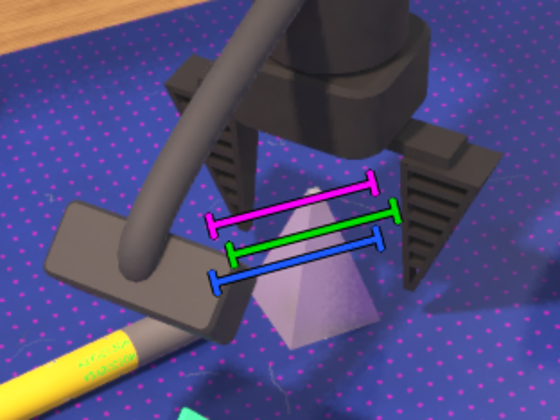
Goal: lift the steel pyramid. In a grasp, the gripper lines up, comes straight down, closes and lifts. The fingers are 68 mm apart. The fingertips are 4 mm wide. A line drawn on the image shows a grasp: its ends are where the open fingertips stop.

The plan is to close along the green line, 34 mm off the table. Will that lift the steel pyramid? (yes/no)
yes
